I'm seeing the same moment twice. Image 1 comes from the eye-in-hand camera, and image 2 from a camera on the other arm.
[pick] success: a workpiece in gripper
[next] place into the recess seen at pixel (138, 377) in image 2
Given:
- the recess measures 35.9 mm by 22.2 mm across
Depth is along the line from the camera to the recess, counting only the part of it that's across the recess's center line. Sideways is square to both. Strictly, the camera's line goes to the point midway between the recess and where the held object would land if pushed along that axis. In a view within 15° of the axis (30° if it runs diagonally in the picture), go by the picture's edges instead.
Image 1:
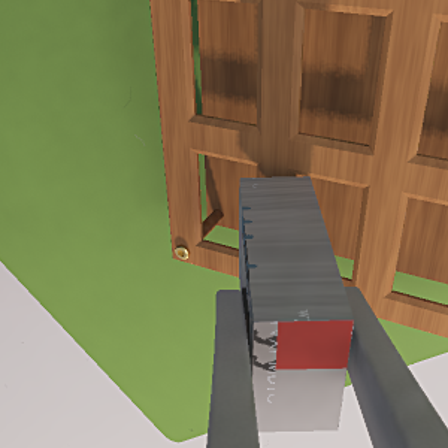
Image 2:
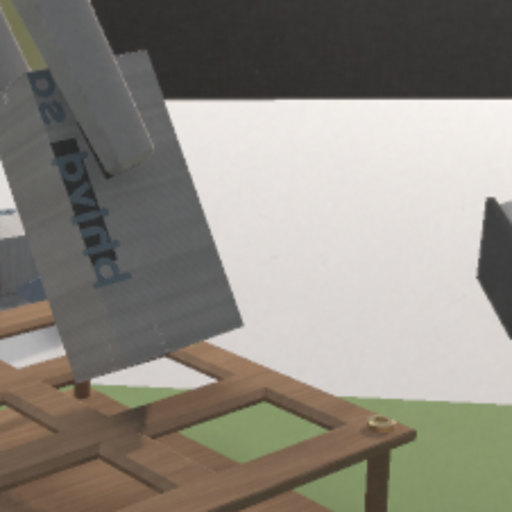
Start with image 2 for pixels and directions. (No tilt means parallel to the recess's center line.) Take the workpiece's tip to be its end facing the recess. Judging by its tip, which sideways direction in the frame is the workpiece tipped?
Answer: Right
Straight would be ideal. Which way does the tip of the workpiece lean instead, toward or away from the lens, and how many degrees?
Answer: Toward the lens, 21°
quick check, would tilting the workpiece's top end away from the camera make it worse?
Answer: yes
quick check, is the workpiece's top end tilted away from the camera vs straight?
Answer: yes
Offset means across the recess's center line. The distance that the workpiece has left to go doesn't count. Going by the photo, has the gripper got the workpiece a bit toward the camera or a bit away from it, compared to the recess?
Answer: A bit toward the camera, 12.9 mm.
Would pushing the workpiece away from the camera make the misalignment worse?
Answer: No
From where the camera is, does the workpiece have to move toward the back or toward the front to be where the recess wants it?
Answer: back
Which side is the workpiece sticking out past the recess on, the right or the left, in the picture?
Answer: right
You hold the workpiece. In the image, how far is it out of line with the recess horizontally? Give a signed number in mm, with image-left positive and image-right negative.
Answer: -5.1 mm
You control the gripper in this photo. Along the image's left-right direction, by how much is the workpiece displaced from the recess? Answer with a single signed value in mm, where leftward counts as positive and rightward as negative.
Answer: -5.1 mm
